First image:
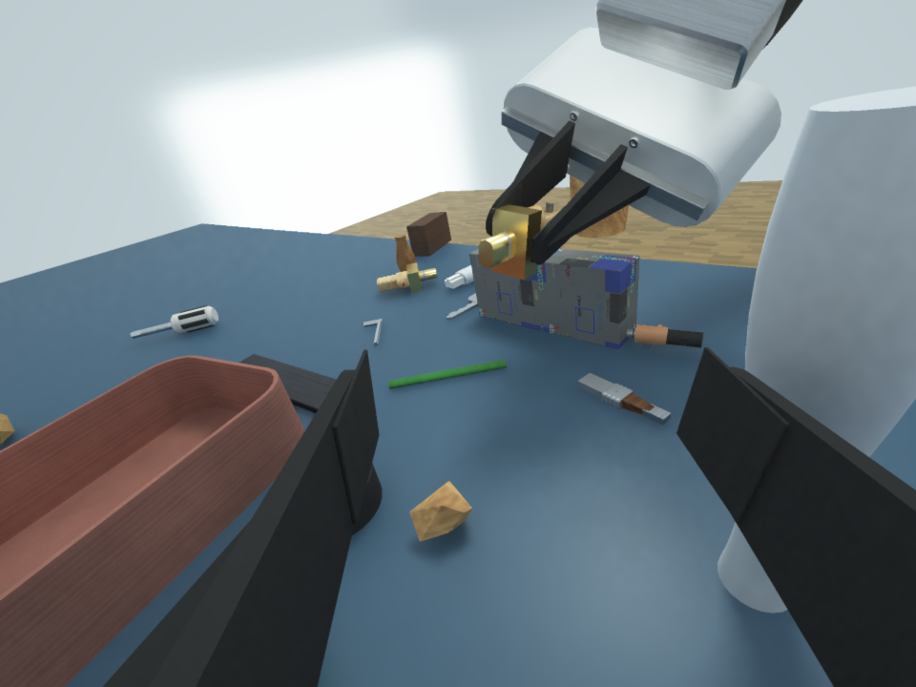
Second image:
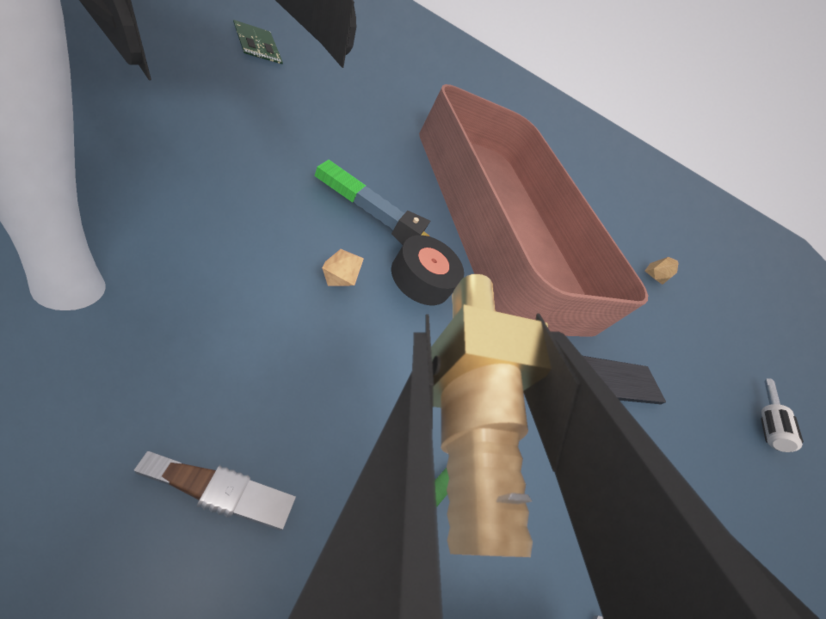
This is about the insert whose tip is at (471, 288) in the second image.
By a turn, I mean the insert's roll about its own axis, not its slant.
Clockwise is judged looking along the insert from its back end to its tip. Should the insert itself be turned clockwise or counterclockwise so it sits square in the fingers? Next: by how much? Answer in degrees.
18.3° counterclockwise
